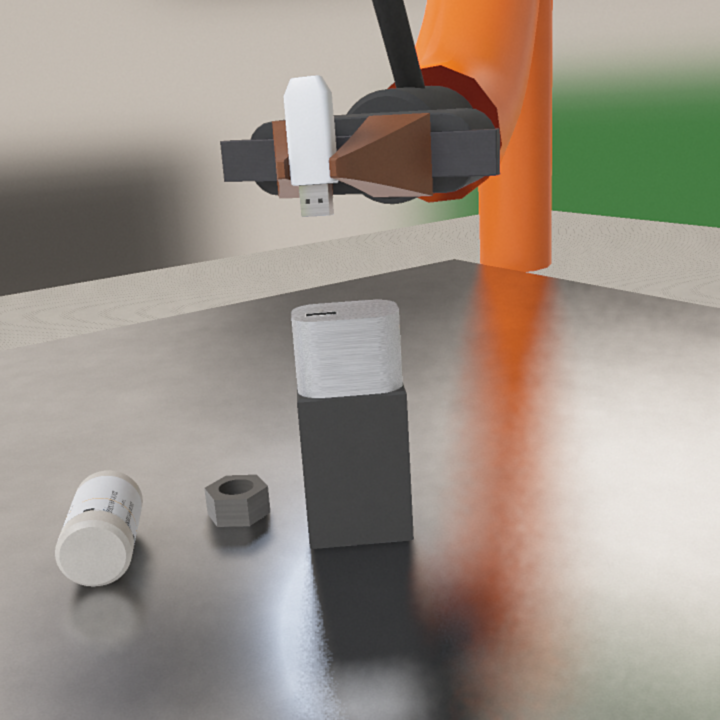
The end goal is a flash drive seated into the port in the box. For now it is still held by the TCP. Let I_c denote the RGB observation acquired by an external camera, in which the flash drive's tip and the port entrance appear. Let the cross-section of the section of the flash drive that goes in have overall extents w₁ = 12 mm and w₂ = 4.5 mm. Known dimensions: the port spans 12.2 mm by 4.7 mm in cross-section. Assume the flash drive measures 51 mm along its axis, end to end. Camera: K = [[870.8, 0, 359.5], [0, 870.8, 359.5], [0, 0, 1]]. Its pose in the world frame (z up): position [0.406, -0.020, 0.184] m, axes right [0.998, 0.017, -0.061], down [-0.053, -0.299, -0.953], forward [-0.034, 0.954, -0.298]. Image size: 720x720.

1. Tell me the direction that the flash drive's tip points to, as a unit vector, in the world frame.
[0.01, -0.09, -1.00]
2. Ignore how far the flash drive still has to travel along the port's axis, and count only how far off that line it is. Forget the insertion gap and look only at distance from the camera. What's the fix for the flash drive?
Move it away from the camera.
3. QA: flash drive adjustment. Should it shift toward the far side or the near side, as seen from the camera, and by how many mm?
Far side, 4.9 mm
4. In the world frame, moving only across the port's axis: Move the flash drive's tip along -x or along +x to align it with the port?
-x
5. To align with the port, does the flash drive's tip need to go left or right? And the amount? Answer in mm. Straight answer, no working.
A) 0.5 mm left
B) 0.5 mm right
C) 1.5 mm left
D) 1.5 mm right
C
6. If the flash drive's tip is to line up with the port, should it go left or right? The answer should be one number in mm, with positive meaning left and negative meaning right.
1.5
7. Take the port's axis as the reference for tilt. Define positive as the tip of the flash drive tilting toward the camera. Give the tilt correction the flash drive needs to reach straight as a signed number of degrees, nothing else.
-5
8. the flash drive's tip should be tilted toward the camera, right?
no
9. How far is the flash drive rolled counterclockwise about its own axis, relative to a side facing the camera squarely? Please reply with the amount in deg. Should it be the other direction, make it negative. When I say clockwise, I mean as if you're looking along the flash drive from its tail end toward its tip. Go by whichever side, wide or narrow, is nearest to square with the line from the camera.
-24
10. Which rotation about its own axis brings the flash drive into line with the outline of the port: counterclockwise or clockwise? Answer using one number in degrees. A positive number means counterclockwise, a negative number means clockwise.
25
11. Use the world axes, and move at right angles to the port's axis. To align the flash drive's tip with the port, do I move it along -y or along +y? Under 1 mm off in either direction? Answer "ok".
+y
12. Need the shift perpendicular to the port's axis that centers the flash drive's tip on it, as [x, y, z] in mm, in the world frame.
[-1.9, 4.8, 0.0]
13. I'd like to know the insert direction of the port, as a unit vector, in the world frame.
[0.00, 0.00, -1.00]
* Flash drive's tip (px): (317, 215)
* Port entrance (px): (321, 314)
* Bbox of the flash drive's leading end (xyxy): [301, 214, 334, 217]
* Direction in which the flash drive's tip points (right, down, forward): [0.07, 0.97, 0.21]
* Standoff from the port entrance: 39.8 mm
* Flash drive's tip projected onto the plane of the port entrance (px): (325, 316)
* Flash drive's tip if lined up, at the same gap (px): (313, 214)
